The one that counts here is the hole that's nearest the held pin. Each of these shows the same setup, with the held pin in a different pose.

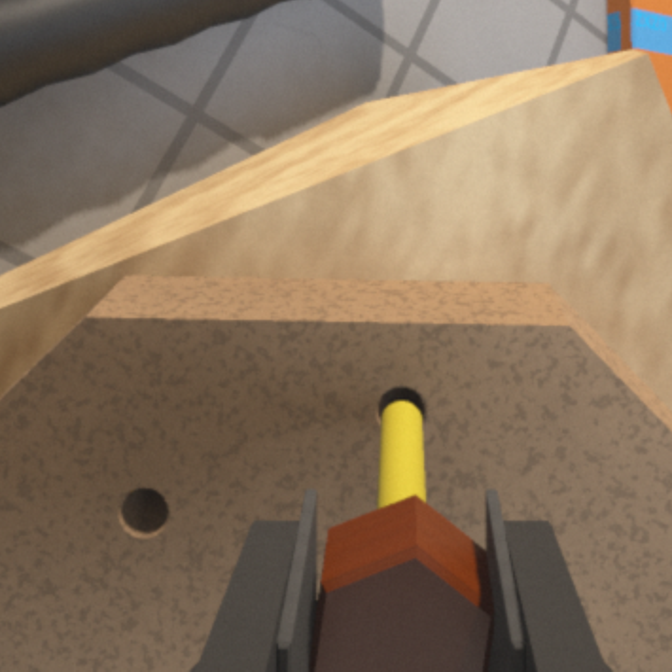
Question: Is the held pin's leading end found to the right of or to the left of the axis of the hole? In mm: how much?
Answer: 0 mm

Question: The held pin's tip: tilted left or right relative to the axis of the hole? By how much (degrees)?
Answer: 0.0°

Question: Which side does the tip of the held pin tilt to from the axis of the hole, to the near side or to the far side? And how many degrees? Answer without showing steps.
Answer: 0.0°
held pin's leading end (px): [401, 422]

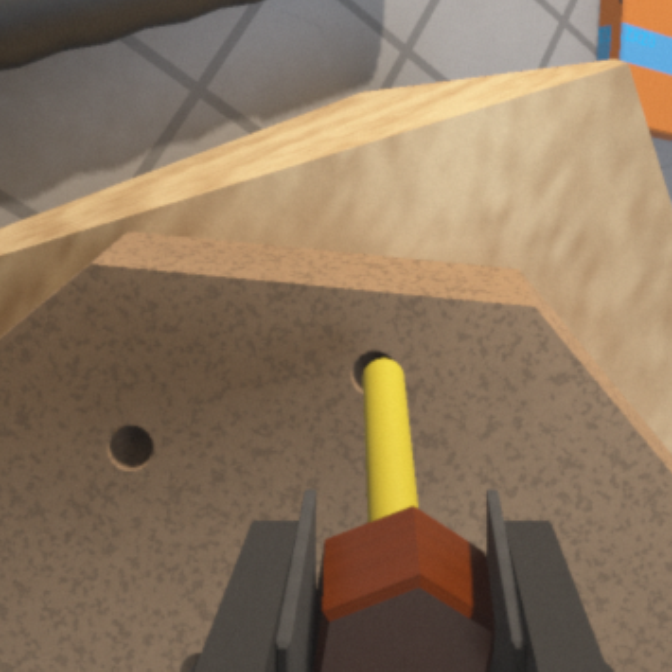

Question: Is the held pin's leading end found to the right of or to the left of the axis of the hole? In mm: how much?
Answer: right, 1 mm

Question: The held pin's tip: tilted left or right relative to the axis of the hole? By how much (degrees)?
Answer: left, 4.5°

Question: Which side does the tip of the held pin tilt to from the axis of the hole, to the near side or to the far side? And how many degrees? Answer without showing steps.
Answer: near side, 11.0°
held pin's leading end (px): [383, 377]

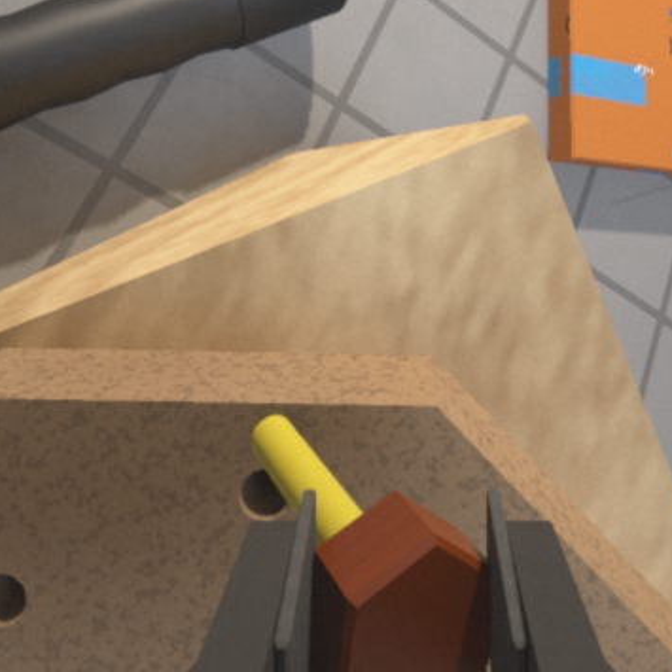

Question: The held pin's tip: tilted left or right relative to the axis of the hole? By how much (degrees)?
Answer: left, 26.8°
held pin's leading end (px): [271, 437]

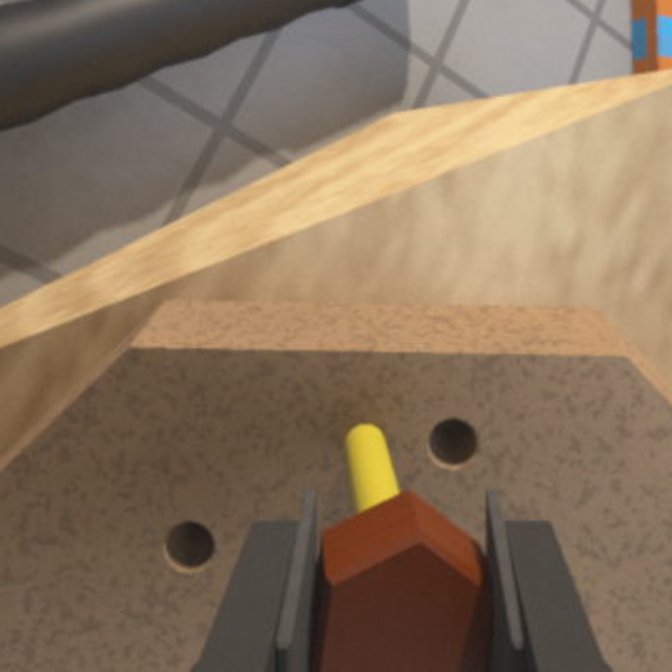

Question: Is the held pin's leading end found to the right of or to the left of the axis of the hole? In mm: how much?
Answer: left, 9 mm

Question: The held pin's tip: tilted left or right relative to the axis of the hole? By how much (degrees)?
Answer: left, 7.8°

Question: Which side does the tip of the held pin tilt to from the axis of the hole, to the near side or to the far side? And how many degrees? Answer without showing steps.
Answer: far side, 5.6°
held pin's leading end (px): [364, 446]

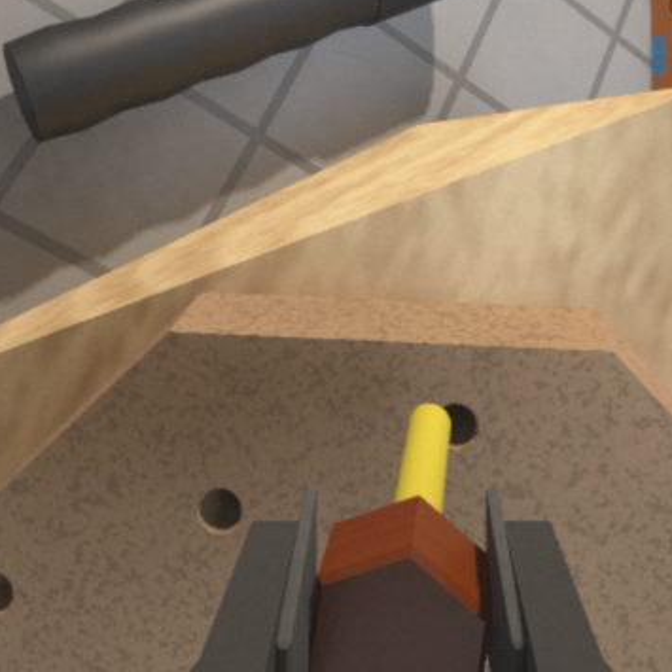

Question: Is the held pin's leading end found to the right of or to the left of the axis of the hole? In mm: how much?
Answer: left, 3 mm

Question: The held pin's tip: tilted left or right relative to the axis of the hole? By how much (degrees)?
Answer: right, 3.2°

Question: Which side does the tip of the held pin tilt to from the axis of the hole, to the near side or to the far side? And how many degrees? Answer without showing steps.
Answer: far side, 0.2°
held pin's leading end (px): [429, 424]

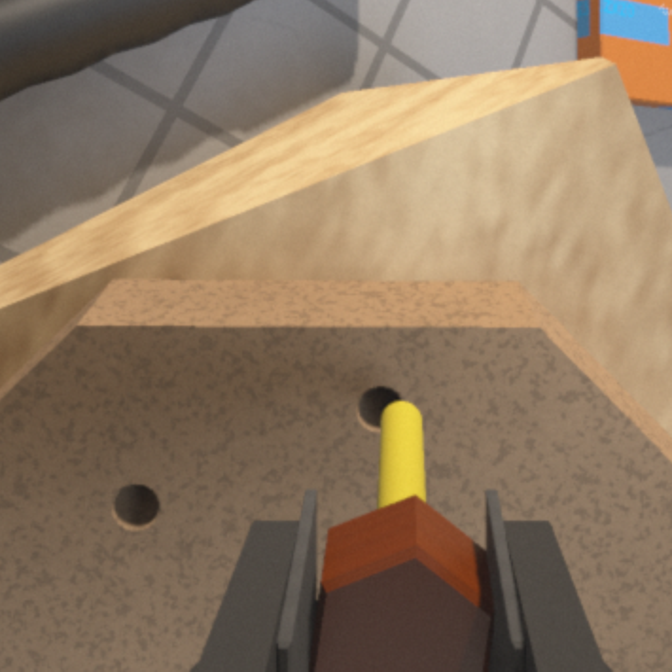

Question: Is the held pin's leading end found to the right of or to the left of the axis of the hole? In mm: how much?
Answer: right, 2 mm

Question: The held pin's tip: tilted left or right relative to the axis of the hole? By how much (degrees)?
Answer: right, 1.8°

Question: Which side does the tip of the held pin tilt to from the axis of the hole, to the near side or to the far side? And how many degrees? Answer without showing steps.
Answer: far side, 2.8°
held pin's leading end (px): [401, 422]

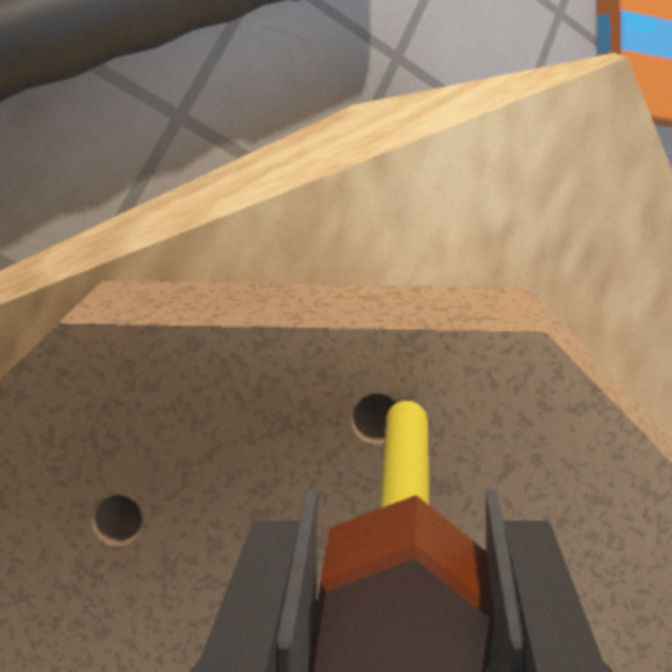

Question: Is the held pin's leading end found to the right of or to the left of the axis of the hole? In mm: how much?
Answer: right, 3 mm

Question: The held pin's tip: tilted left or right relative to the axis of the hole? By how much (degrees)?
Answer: right, 1.2°

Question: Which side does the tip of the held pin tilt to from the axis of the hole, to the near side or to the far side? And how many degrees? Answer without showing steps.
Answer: near side, 0.1°
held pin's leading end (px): [406, 421]

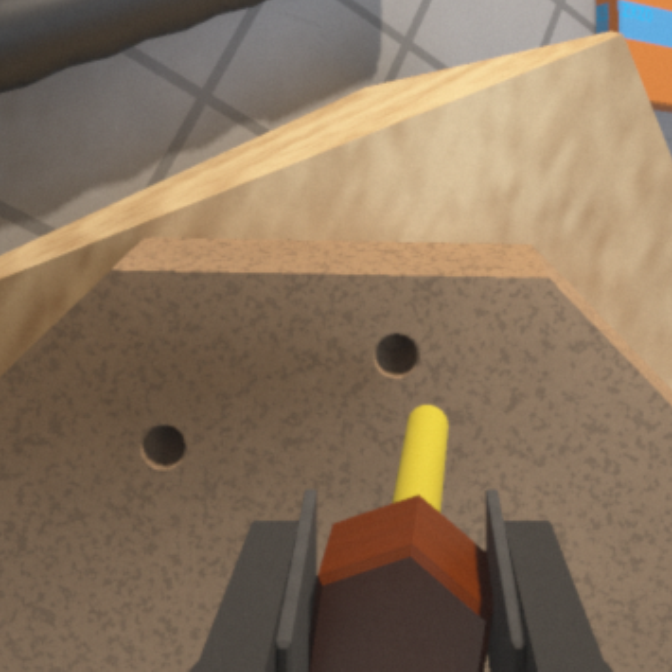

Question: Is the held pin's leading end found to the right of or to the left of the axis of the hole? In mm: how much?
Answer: right, 3 mm

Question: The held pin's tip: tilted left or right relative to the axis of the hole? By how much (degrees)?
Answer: right, 5.6°

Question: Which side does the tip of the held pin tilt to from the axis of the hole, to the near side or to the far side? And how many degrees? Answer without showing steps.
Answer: far side, 0.9°
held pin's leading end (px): [427, 425]
